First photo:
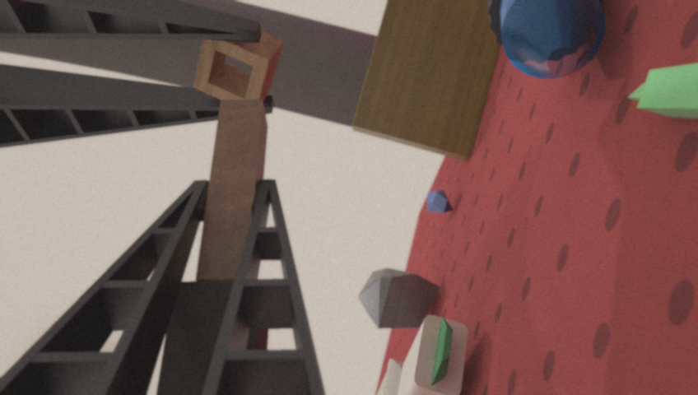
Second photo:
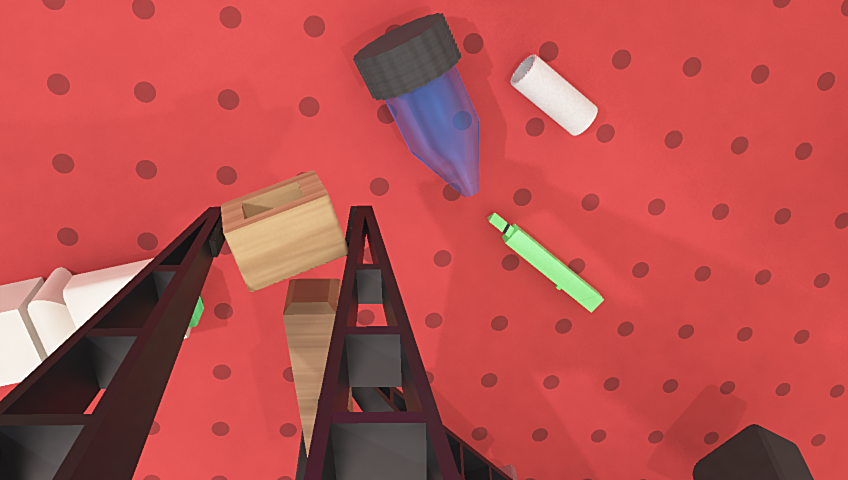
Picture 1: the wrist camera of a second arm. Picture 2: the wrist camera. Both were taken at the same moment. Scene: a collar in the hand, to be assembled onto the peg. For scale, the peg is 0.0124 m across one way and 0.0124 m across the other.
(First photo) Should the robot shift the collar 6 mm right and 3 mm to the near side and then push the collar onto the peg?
Not yet. Swing the collar's back end 17.7 degrees left and 12.6 degrees to the near side, pivoting on its leading end. Roll it 17.8 degrees clockwise, as seen from its back end. Then make that move, and push it straight on.
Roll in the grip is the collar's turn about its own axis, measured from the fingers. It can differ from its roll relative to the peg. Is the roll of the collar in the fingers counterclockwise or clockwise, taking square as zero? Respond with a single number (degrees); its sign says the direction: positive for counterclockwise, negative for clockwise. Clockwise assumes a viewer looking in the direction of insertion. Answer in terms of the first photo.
16.5
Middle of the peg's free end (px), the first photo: [245, 108]
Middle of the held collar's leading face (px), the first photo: [230, 74]
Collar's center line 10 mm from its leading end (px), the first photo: [241, 60]
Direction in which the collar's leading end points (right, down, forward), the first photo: [-0.24, 0.62, -0.75]
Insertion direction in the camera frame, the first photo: [0.01, 0.83, -0.56]
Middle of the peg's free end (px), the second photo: [311, 290]
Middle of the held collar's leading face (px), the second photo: [294, 256]
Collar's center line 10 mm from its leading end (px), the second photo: [278, 215]
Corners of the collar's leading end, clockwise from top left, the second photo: [243, 257], [333, 223], [351, 254], [249, 293]
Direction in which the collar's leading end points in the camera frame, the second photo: [0.28, 0.88, 0.38]
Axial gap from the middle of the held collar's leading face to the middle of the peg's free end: 16 mm
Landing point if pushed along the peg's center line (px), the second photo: [302, 308]
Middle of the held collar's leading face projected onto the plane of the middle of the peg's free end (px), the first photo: [225, 111]
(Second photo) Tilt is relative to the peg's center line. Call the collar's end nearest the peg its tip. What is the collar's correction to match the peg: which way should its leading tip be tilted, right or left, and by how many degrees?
Left, 12.6 degrees
